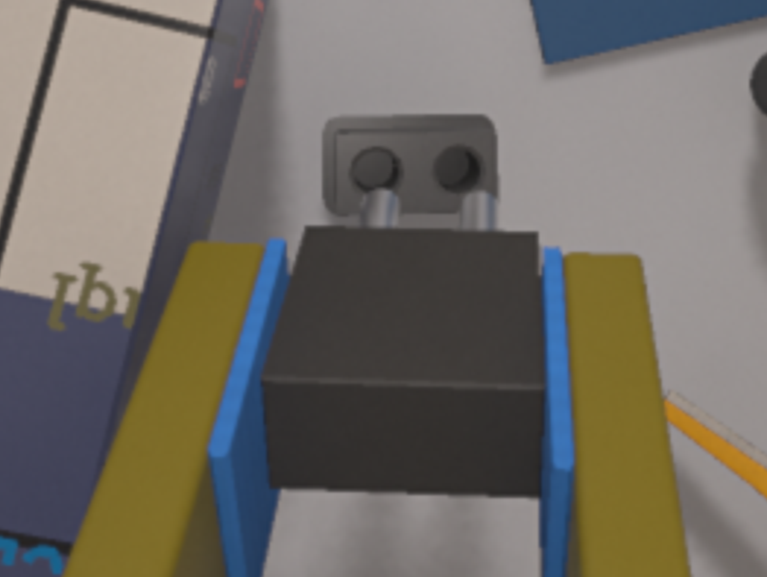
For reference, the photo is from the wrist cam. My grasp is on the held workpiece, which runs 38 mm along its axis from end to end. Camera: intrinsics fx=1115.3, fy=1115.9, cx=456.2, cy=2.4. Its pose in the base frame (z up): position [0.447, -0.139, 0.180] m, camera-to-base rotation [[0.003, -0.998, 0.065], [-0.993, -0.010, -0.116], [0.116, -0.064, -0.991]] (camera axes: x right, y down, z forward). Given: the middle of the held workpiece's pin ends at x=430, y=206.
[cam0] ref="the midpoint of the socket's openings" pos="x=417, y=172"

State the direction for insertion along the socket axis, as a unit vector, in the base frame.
[0.00, 0.00, -1.00]

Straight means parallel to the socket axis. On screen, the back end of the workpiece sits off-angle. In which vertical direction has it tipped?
Down

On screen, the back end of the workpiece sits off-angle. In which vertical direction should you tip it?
Up

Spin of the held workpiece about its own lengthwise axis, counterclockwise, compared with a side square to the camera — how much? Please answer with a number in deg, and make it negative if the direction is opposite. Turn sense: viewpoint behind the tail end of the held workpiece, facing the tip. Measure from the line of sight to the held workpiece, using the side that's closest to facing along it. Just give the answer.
6

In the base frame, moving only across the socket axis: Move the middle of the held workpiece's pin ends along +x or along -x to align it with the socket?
+x

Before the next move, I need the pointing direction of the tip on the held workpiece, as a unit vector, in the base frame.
[0.43, -0.14, -0.89]

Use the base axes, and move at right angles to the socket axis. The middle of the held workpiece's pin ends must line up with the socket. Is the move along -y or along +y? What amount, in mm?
-y, 0.7 mm

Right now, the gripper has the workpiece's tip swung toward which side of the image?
Right

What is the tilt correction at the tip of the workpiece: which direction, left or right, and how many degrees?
Left, 8°

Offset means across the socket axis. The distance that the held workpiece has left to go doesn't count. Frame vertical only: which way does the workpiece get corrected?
Toward the top

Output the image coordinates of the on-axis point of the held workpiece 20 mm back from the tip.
x=418, y=310

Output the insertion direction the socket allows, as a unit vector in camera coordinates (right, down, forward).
[-0.12, 0.06, 0.99]

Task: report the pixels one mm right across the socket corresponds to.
6.9

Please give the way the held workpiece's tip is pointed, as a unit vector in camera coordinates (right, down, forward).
[0.04, -0.37, 0.93]

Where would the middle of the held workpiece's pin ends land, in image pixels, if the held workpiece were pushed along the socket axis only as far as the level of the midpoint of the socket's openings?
x=413, y=185

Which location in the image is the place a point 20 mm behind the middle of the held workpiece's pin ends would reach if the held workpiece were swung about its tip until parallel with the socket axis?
x=448, y=229
